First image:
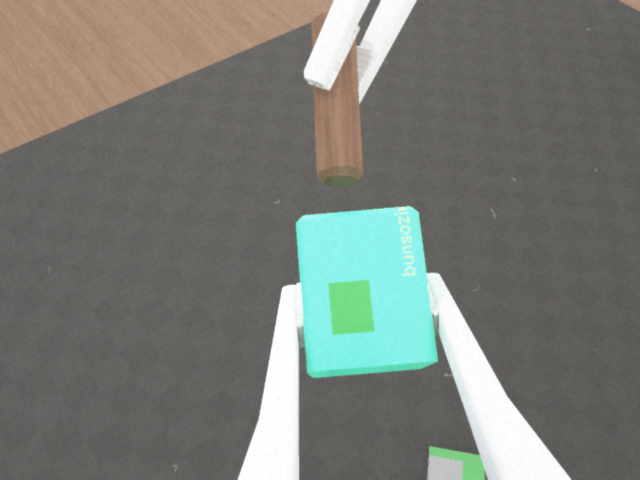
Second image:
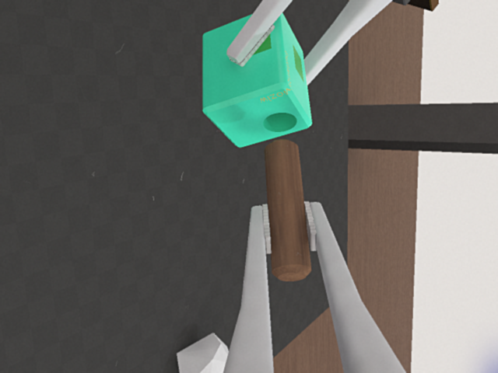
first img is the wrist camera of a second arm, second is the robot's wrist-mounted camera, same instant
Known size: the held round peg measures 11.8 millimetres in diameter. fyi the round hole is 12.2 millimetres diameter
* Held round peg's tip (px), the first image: (340, 181)
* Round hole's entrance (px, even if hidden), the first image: (336, 223)
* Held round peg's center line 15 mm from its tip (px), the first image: (337, 126)
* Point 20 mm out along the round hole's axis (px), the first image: (330, 148)
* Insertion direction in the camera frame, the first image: [0.08, 0.96, -0.27]
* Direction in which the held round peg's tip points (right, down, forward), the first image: [0.03, 0.97, -0.26]
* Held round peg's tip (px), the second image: (280, 146)
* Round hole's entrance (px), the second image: (280, 122)
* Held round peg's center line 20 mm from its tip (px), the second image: (285, 196)
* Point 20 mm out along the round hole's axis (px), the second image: (284, 171)
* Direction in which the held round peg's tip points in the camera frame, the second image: [-0.04, -0.87, 0.49]
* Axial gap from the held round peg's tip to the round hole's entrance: 11 mm
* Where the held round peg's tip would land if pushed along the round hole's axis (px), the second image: (278, 120)
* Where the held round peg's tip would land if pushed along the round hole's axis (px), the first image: (344, 222)
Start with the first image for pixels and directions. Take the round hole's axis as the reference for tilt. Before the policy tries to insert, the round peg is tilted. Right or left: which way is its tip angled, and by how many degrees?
Left, 3 degrees
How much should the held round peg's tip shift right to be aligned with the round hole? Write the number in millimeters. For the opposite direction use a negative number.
-2
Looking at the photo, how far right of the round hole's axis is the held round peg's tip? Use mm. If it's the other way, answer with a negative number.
2
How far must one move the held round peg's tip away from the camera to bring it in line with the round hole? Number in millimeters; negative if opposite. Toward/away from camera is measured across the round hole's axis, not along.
0
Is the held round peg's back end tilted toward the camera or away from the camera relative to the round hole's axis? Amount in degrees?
1° toward
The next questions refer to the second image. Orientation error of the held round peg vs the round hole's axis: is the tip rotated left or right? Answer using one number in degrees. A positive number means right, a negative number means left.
0
